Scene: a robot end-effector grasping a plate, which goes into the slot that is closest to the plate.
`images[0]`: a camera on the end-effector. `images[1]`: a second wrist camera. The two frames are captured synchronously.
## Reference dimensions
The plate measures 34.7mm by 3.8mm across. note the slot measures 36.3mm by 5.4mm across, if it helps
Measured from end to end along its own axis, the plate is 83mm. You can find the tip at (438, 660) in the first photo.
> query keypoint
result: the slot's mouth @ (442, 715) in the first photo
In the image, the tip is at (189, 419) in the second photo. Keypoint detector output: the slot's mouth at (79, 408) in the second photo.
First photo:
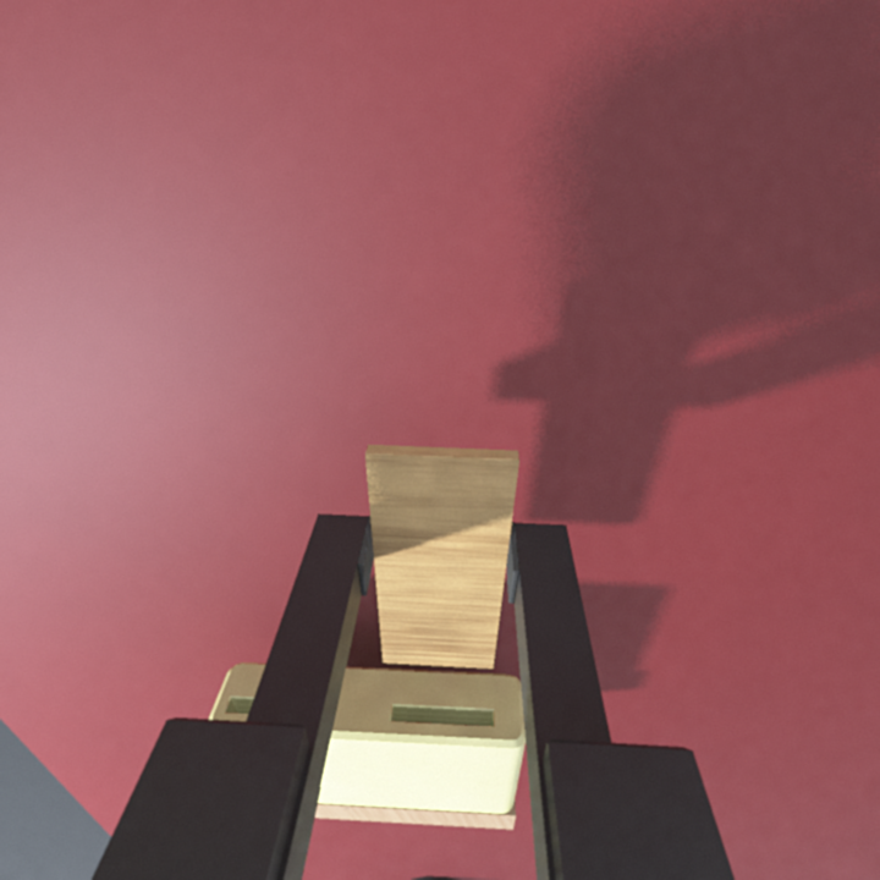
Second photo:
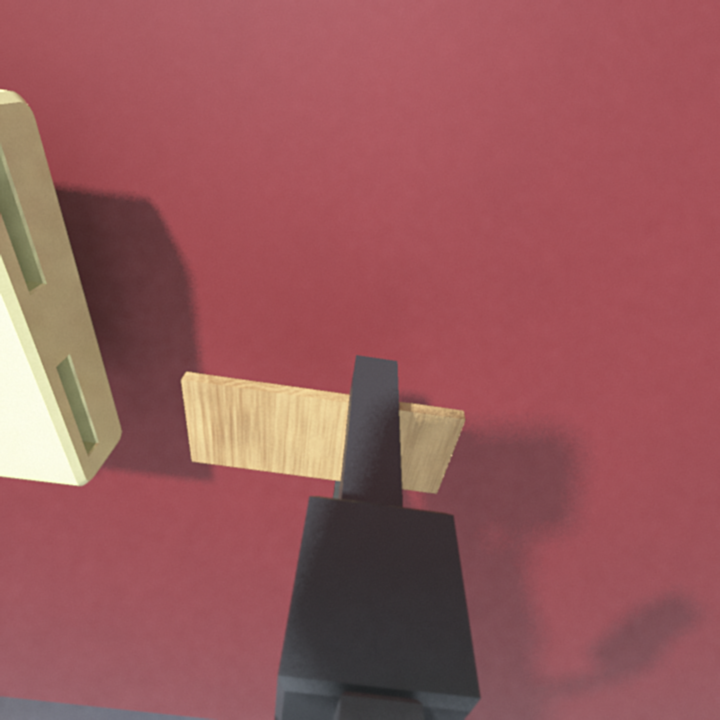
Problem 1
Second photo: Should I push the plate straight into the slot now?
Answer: No. Shift the plate 1.0 mm toward the bottom of the picture and 1.0 mm away from the viewer. Then slide it straight in.
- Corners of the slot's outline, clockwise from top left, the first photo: (392, 705), (493, 710), (493, 725), (390, 720)
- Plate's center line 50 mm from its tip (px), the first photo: (440, 551)
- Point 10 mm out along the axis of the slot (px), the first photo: (442, 700)
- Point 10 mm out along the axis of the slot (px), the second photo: (112, 412)
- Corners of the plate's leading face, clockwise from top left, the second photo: (186, 371), (195, 452), (191, 461), (180, 379)
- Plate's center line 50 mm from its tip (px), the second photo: (347, 441)
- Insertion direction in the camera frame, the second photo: [-0.99, -0.13, -0.03]
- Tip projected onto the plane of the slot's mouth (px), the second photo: (78, 405)
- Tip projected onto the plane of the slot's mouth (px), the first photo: (438, 715)

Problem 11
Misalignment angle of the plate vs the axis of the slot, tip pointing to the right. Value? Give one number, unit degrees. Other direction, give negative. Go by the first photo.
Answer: -1

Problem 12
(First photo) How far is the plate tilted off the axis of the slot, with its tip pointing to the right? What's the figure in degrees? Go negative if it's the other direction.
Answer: -1
